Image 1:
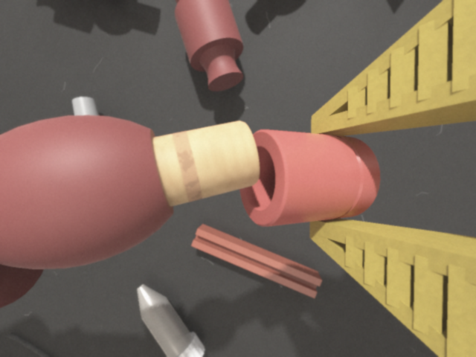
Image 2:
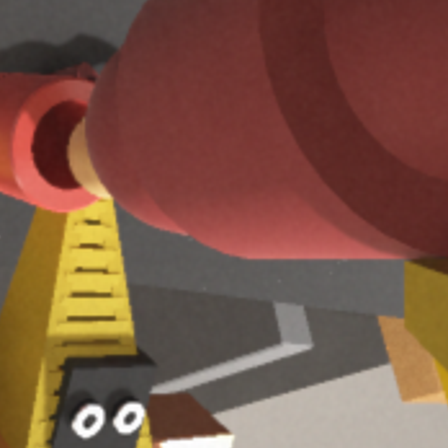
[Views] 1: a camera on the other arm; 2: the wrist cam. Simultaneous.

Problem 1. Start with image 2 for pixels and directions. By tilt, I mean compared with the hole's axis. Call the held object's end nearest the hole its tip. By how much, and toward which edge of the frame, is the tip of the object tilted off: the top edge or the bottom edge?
11° toward the bottom edge
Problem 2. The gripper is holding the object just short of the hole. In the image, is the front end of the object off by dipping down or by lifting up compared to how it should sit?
down
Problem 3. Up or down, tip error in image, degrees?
Down 11°
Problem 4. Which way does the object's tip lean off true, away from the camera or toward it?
Away
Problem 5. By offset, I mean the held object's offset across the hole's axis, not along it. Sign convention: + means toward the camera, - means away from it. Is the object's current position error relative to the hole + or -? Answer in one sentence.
The error is -.
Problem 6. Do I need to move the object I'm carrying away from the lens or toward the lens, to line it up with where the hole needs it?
I need to move it toward the lens.
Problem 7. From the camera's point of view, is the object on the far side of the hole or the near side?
The far side
